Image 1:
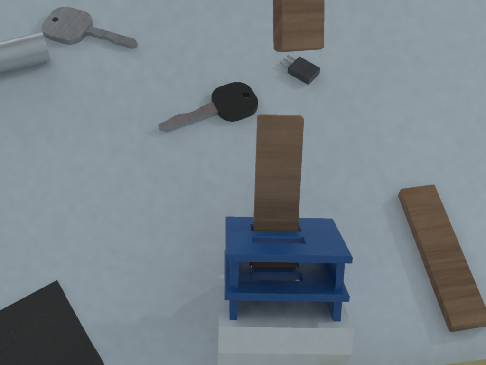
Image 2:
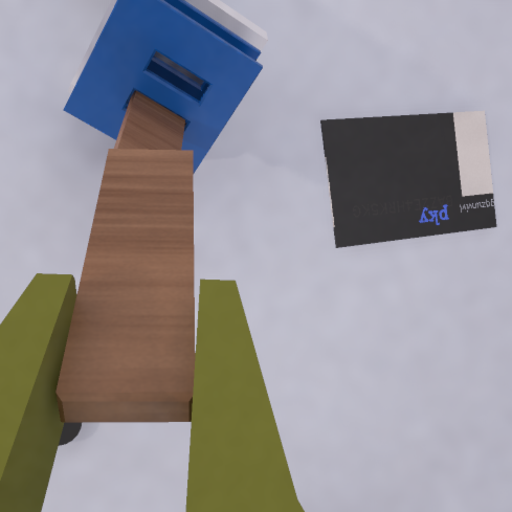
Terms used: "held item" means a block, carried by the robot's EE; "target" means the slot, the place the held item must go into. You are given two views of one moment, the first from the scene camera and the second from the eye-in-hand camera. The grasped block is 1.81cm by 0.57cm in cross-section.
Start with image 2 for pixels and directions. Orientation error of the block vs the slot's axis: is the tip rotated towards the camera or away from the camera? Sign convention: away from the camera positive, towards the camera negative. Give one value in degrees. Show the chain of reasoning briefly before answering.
Tip at [151, 159]
50 mm back along its center line: [137, 298]
If it were straight, that would be at [122, 291]
The difference has a component of 3.7 px away from the camera
At about 5.03 px/mm, that's 3.7 / 5.03 = 0.7 mm
Its rear end leans asin(0.7 / 50) = 1° that way, so its tip points towards the camera
Answer: -1
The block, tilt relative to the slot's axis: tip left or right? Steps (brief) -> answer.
Tip at [151, 159]
50 mm back along its center line: [137, 298]
If it were straight, that would be at [122, 291]
The difference has a component of 16.1 px right
At about 6.31 px/mm, that's 16.1 / 6.31 = 2.6 mm
Its rear end leans asin(2.6 / 50) = 3° that way, so its tip points left
Answer: Left
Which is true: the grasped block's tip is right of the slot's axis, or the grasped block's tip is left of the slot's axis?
Left
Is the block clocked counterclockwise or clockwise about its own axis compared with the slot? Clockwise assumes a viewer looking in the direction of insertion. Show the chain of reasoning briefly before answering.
Across its tip, its midline runs from [113, 159] to [189, 160]
Matched to the slot, that would run from [117, 141] to [184, 177]
So it's rolled about 30° counterclockwise
Answer: Counterclockwise
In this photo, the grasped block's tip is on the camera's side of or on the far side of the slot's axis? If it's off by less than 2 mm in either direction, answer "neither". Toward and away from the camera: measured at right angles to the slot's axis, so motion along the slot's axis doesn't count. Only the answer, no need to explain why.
Camera's side
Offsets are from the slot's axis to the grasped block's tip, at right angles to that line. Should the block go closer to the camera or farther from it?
Farther
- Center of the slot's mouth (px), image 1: [278, 239]
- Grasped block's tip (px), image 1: [299, 50]
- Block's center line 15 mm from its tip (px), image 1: [298, 7]
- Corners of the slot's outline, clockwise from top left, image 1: [253, 236], [301, 237], [303, 243], [254, 242]
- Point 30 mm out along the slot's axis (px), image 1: [281, 164]
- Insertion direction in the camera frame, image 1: [-0.03, 0.97, 0.26]
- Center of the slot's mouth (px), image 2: [178, 78]
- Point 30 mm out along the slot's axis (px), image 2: [171, 113]
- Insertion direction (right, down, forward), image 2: [0.01, -0.60, 0.80]
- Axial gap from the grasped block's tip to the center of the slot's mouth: 72.8 mm
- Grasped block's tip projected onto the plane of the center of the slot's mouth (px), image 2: [173, 59]
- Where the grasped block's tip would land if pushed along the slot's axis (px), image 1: [289, 243]
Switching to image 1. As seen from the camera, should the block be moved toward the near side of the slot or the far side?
far
